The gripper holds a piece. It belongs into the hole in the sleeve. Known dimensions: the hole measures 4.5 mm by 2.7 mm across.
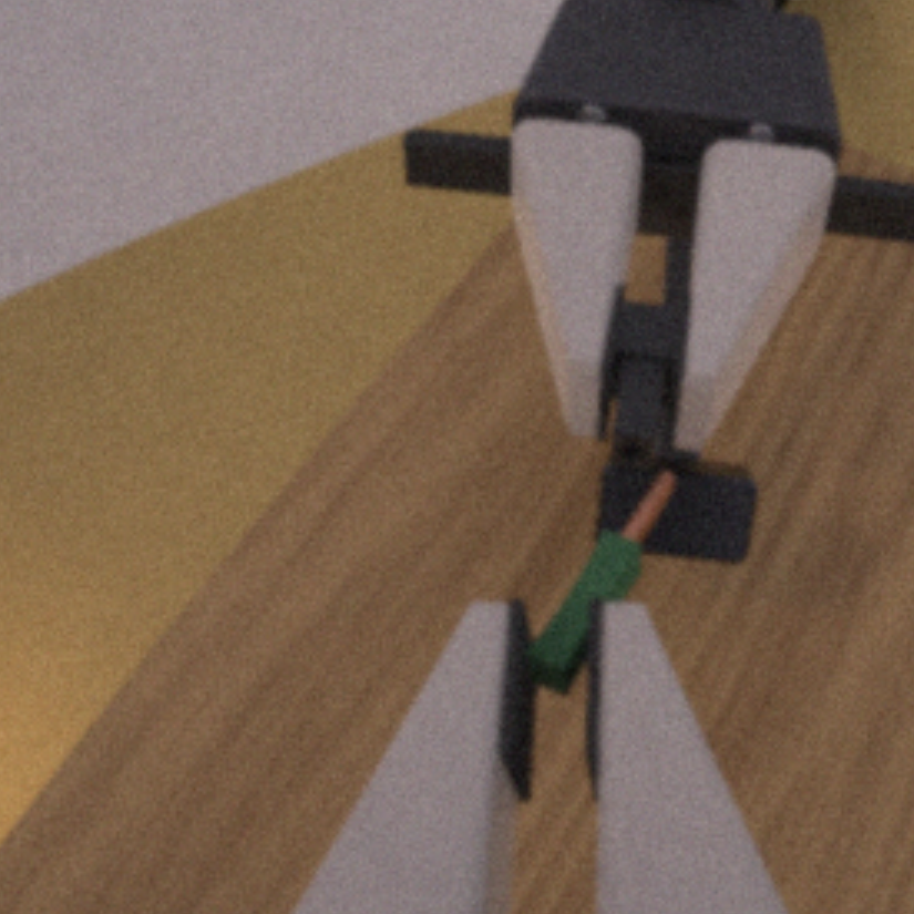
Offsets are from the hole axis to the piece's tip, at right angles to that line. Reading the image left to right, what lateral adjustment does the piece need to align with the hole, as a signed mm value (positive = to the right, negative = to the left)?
-5.4 mm
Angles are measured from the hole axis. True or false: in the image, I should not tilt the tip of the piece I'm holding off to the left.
False
